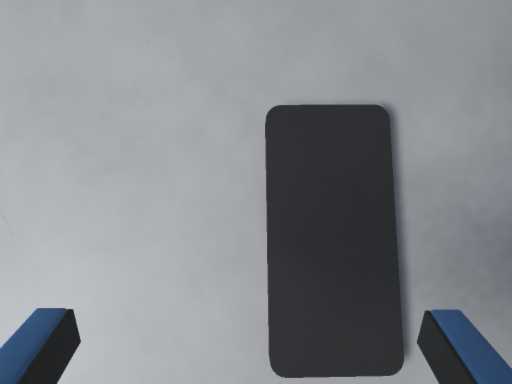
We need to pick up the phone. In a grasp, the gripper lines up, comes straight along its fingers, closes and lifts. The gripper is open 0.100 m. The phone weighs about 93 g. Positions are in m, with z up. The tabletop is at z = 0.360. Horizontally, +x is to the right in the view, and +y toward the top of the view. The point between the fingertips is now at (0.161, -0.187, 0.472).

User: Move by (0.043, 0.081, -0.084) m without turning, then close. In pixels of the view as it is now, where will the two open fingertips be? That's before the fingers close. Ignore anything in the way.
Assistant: (238, 135) and (417, 137)

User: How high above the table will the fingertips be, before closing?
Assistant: 0.028 m

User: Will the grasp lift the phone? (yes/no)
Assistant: no
